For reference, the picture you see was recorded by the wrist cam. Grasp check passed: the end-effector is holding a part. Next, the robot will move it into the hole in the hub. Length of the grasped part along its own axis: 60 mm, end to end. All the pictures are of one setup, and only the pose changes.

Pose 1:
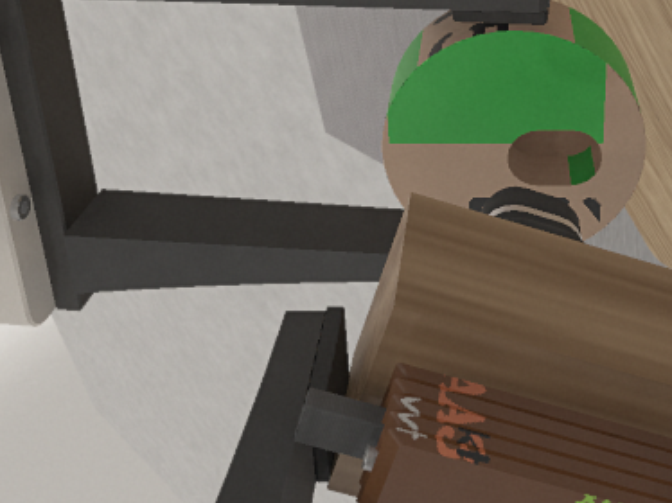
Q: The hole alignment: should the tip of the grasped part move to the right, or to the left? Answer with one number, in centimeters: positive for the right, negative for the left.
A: 0.50
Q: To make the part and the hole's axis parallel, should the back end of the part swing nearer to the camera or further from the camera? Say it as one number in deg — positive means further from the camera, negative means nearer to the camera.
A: 2
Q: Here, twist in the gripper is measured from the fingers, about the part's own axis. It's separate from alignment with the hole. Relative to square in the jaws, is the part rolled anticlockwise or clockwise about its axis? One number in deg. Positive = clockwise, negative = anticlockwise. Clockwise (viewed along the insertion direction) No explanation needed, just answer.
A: 19
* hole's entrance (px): (554, 158)
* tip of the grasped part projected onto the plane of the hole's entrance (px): (526, 160)

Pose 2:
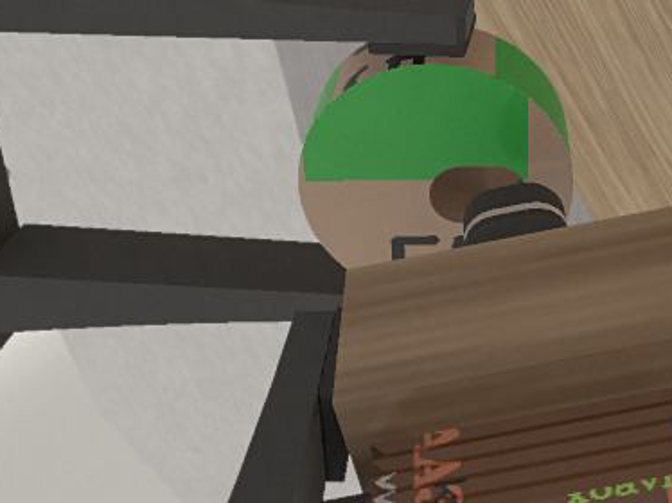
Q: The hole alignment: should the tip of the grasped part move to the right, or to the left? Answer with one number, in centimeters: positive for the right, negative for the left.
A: -0.56
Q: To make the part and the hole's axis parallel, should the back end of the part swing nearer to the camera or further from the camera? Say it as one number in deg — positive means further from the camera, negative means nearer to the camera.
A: 0
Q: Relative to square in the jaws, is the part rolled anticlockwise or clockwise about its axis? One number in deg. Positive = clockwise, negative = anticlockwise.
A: -11
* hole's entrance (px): (478, 195)
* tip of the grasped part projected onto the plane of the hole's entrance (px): (511, 183)

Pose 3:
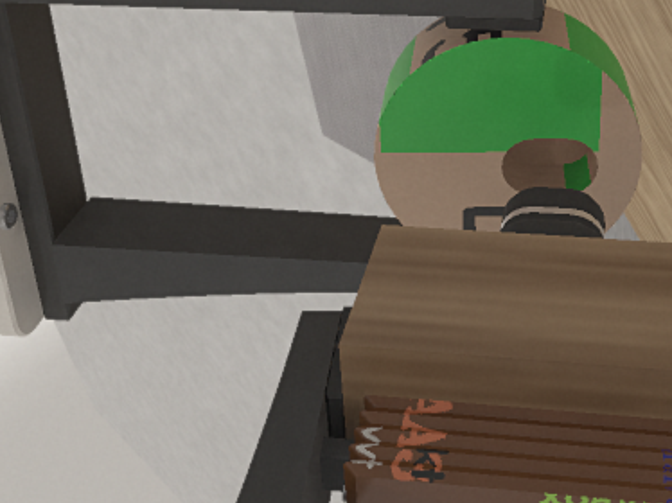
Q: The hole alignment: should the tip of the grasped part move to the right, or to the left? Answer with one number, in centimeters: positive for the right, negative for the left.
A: 0.00
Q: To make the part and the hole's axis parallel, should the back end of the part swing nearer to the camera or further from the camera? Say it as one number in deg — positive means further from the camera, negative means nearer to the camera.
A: 1
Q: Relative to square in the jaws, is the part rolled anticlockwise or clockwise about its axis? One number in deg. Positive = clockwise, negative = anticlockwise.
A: 0
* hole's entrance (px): (549, 167)
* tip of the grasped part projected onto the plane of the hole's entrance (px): (549, 167)

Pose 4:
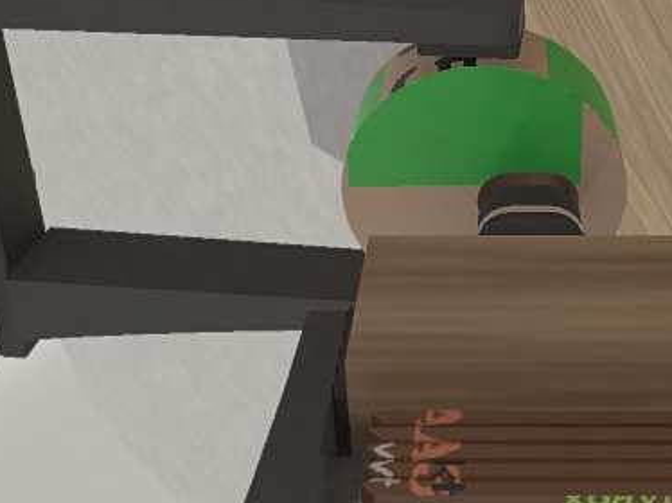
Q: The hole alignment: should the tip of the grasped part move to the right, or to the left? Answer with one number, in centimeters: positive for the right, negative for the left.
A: 0.00
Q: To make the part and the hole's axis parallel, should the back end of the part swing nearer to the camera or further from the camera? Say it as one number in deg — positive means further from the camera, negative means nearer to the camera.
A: 0
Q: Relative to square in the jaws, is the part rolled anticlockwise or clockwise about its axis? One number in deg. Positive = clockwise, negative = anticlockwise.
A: 0
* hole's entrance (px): (528, 201)
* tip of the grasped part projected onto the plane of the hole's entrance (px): (528, 201)

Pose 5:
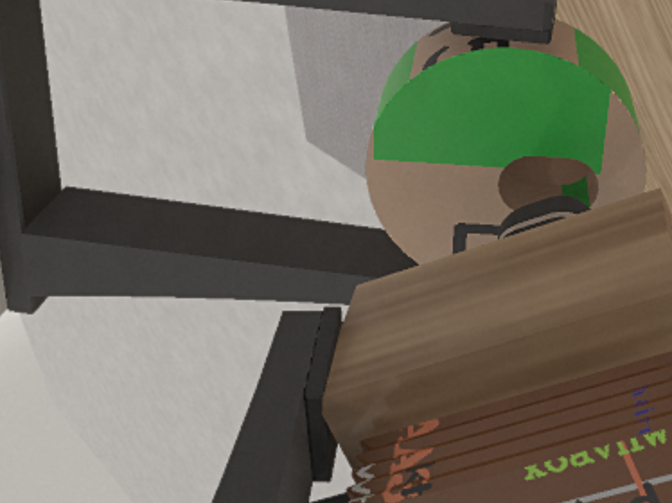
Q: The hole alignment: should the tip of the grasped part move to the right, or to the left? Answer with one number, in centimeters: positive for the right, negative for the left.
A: 0.04
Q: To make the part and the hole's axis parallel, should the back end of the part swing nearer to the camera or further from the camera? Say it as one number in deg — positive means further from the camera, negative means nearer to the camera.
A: 4
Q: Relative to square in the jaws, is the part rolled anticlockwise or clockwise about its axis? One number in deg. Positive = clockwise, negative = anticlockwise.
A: -22
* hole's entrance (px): (548, 186)
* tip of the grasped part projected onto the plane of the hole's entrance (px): (546, 205)
